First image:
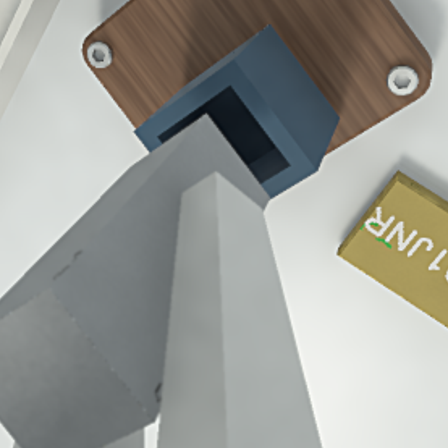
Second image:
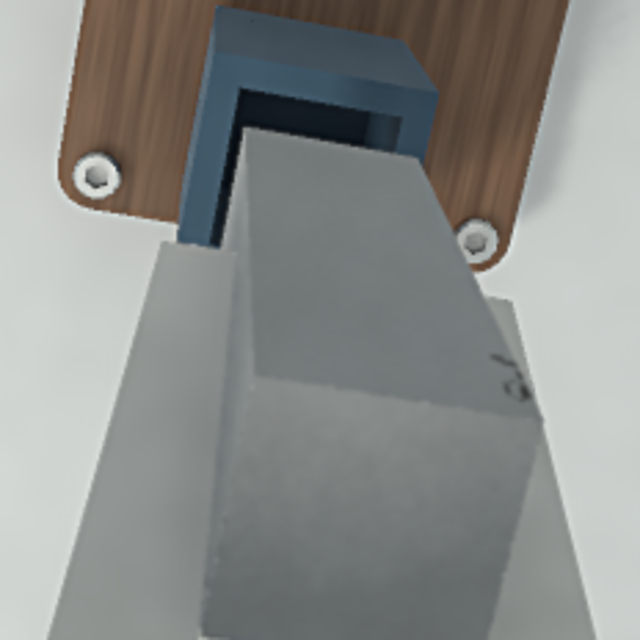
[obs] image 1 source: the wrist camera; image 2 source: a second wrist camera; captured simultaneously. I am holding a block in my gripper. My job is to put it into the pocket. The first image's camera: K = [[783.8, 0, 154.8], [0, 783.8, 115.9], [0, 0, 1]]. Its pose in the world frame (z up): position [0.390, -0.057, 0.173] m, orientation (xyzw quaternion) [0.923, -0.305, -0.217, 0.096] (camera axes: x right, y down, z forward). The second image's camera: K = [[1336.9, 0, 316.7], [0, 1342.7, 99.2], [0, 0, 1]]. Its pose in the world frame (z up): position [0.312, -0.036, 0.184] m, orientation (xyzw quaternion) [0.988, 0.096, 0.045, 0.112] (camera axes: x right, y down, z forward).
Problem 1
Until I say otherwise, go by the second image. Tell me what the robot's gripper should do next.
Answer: It's lined up and straight, so push it straight in.
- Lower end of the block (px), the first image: (198, 181)
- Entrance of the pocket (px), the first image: (222, 150)
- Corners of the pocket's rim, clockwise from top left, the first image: (156, 136), (230, 84), (290, 165), (214, 212)
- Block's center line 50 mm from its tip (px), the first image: (68, 355)
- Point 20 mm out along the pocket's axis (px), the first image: (189, 193)
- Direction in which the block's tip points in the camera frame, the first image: [0.34, -0.32, 0.89]
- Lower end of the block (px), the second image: (314, 225)
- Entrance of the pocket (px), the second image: (305, 181)
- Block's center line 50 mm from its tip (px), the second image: (361, 482)
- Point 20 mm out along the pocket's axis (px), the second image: (317, 242)
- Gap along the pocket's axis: 14.9 mm
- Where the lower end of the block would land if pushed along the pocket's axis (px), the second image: (305, 182)
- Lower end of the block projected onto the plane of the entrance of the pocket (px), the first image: (222, 150)
